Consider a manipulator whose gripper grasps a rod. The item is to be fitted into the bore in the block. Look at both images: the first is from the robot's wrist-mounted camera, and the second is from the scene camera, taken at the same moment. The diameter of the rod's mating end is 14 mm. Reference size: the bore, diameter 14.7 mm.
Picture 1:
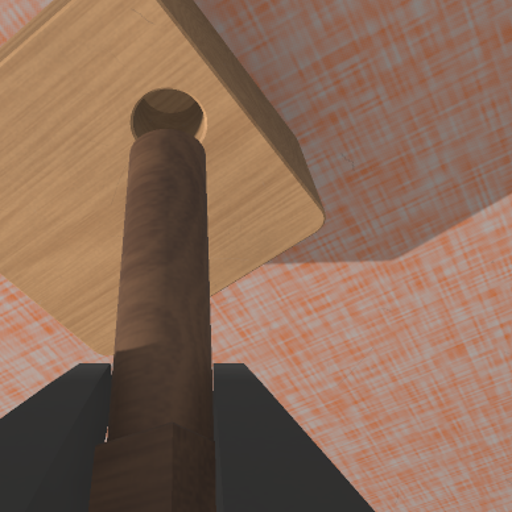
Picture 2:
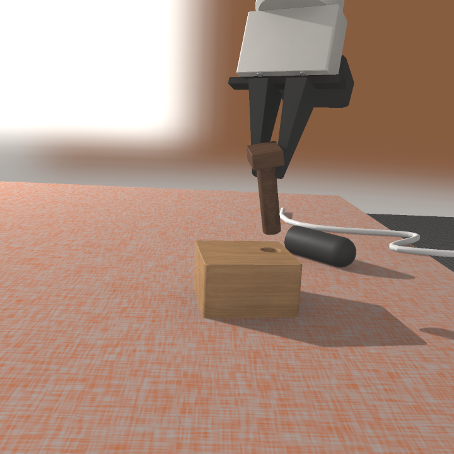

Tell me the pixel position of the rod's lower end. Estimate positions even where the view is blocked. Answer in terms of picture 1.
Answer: (167, 157)
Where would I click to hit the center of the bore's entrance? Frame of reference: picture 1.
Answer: (168, 124)
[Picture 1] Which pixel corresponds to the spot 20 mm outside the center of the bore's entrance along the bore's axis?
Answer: (167, 169)
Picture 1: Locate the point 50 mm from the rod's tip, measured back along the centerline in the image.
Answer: (161, 425)
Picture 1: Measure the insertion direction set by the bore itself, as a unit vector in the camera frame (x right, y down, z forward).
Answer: [-0.03, -0.54, 0.84]
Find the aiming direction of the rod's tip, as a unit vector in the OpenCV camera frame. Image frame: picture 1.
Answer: [-0.02, -0.78, 0.62]
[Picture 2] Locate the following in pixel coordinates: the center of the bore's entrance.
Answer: (270, 249)
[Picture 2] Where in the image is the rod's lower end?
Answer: (271, 230)
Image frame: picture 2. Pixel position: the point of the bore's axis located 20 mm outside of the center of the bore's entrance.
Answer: (272, 224)
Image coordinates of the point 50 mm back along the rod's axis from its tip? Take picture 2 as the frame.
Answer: (266, 169)
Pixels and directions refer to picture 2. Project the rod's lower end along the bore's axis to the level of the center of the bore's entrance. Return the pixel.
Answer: (270, 249)
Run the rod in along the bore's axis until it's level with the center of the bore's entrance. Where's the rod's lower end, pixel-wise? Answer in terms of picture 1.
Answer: (169, 123)
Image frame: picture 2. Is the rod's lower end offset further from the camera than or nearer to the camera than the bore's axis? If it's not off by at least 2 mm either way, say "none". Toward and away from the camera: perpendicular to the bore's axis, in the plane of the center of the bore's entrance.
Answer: none
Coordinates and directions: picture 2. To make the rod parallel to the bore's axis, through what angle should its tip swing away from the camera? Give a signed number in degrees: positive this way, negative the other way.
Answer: -17
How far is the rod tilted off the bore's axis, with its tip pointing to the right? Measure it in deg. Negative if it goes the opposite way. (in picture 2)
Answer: 8
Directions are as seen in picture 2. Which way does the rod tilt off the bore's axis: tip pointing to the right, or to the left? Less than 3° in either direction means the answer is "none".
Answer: right
